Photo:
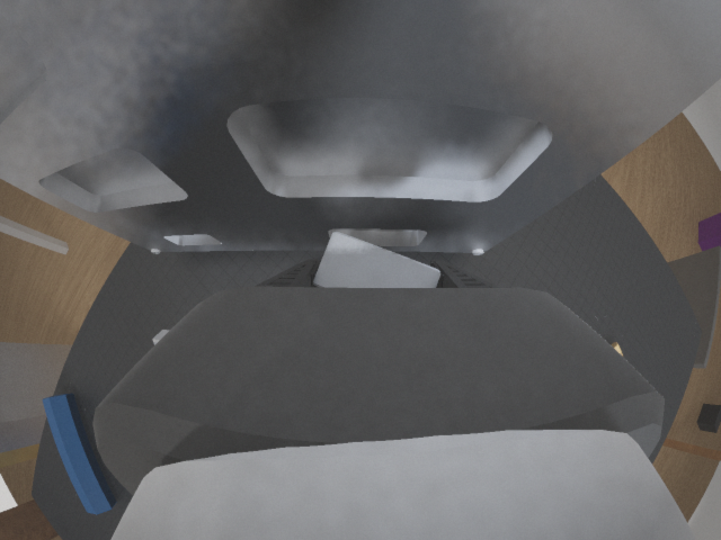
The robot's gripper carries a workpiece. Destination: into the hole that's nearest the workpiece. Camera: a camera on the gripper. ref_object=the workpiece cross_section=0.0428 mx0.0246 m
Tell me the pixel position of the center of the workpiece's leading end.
(386, 254)
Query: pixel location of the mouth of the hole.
(376, 238)
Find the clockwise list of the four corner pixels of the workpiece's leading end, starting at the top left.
(333, 230), (441, 270), (428, 275), (340, 241)
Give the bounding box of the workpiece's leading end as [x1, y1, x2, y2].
[333, 230, 441, 275]
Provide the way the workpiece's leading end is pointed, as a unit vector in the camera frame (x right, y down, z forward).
[0.36, -0.93, 0.06]
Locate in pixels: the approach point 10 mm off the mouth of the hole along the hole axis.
(377, 259)
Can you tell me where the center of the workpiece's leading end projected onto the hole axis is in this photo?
(377, 264)
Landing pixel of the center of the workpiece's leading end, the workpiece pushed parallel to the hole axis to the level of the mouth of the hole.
(385, 224)
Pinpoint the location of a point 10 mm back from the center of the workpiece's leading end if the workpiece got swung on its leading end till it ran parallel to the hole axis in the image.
(386, 279)
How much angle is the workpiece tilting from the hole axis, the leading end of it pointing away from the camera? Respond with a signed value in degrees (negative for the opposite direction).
-6
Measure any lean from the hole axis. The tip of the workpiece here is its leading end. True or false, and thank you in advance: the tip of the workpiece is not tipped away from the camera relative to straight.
True
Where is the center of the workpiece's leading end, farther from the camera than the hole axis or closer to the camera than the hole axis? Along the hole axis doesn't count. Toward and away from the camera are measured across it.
Closer
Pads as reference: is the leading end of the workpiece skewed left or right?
Right
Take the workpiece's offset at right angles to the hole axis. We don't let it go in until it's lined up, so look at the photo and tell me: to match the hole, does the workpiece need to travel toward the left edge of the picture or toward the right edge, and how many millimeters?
Toward the left edge, 3.9 mm
